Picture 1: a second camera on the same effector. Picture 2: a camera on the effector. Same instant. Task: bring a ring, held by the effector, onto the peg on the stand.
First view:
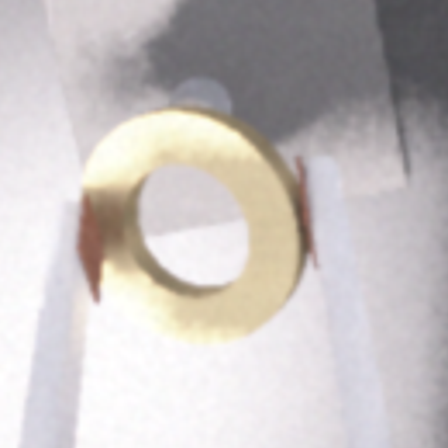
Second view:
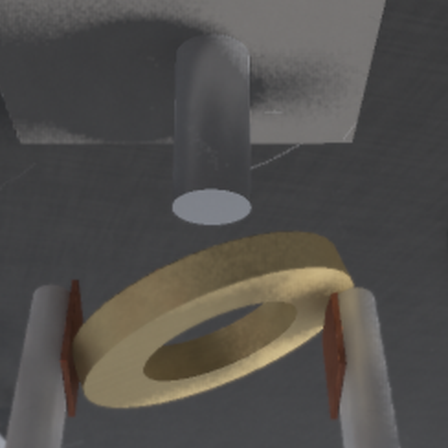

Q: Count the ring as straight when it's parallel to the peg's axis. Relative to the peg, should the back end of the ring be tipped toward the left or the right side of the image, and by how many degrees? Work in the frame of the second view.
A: Toward the left side, 22 degrees

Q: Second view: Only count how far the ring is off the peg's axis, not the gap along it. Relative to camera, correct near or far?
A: Far

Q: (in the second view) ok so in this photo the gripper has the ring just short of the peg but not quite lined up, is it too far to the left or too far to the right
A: too far to the left

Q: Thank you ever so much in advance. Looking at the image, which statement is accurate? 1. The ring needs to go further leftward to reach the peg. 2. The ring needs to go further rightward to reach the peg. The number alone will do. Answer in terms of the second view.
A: 2
